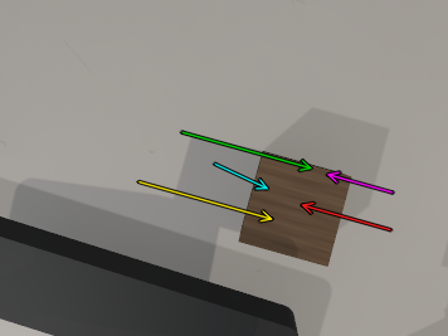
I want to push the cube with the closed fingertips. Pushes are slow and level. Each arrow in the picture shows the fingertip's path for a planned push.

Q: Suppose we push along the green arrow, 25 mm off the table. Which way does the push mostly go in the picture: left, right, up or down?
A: right

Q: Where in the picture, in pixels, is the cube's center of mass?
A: [292, 203]

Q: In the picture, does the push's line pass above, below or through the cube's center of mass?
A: Above it

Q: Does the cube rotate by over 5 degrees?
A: Yes
